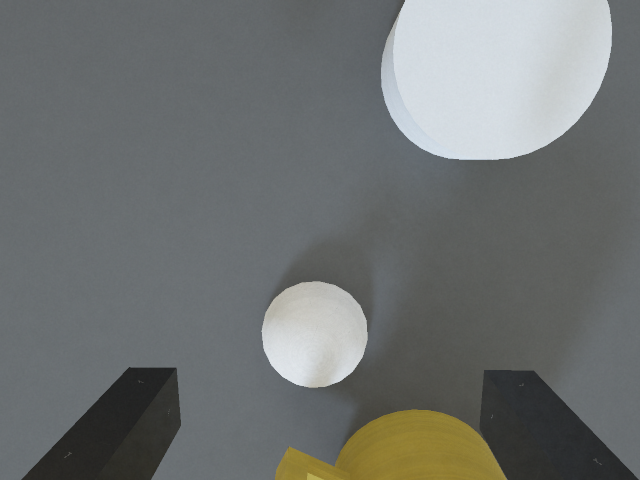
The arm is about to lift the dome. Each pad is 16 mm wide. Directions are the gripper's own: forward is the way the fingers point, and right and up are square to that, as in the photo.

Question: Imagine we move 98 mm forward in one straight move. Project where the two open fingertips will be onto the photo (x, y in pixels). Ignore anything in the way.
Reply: [251, 281] and [407, 282]

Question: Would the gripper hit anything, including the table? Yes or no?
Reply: Yes
